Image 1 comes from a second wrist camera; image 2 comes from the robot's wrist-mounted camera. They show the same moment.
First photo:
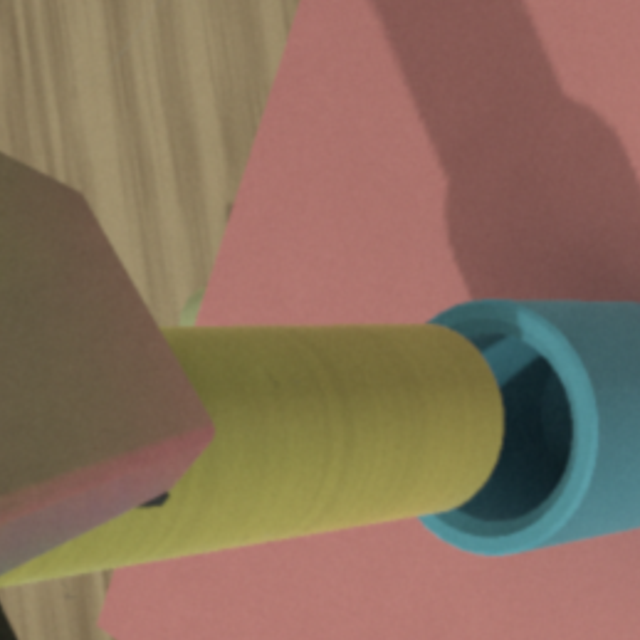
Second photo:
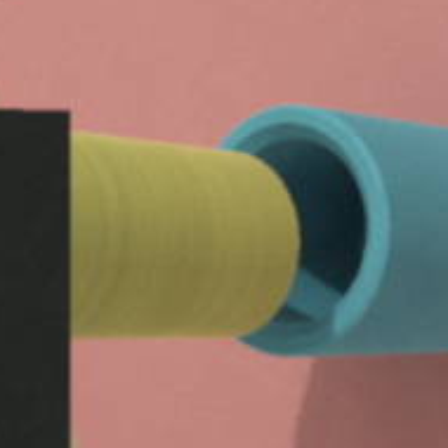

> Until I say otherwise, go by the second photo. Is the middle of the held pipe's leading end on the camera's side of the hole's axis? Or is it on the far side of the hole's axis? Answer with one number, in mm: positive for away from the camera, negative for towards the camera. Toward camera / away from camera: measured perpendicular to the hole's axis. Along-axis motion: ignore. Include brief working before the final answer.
The second photo: tip at (224, 244), hole at (282, 230)
The first photo: tip at (422, 418), hole at (483, 428)
Let g be the gap along the axis, d the offset away from the second photo's camera, and s the offset downward in the second photo
s ≈ 1.5 mm
In the second photo it looks 4.5 mm out along the axis: 0.62 g + 0.79 d - 0.01 s = 4.5
In the first photo it looks 4.7 mm out along the axis: 0.55 g - 0.69 d + 0.47 s = 4.7
Solving: g = 7.3 mm, d = 0.0 mm
Answer: 0.0
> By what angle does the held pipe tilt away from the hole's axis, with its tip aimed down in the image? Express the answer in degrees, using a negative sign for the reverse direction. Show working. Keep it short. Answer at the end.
Tip at (224, 244)
10 mm back along its center line: (139, 239)
If it were straight, that would be at (139, 240)
The difference has a component of 1.0 px up in the image
At about 13.27 px/mm, that's 1.0 / 13.27 = 0.1 mm
Its rear end leans asin(0.1 / 10) = 1° that way, so its tip points down in the image
Answer: 1
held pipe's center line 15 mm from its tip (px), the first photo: (302, 429)
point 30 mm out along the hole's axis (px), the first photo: (239, 450)
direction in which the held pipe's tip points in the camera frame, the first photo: [0.56, -0.04, 0.83]
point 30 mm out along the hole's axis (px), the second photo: (16, 213)
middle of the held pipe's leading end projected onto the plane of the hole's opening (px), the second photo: (281, 247)
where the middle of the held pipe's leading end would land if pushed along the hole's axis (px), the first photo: (474, 414)
